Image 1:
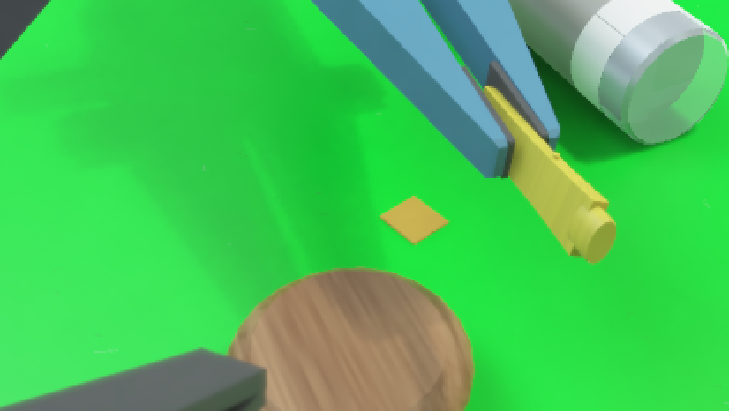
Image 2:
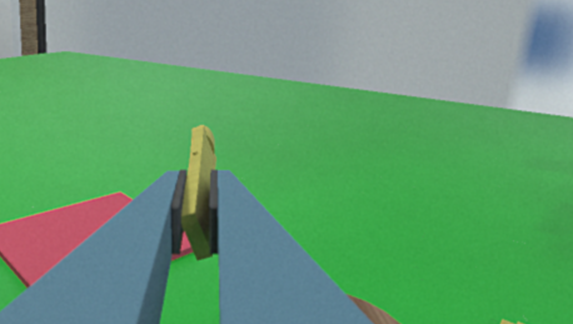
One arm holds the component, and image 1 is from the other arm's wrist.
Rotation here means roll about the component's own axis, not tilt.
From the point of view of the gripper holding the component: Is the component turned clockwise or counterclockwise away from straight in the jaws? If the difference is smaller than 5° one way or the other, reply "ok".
counterclockwise

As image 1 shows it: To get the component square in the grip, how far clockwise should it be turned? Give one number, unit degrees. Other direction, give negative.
-19

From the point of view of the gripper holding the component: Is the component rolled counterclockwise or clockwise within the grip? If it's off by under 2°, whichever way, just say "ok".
counterclockwise
